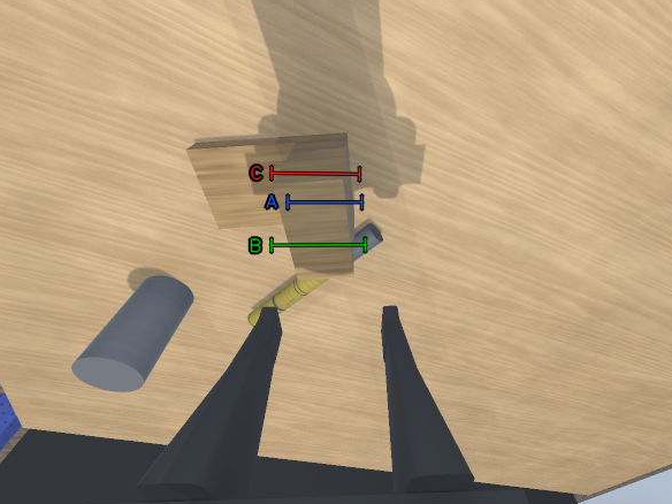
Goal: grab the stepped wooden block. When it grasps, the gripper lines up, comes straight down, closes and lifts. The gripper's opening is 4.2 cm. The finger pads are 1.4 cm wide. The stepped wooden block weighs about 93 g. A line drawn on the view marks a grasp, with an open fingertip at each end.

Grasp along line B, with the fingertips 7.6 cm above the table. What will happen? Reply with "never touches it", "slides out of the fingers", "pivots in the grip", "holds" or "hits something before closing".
never touches it
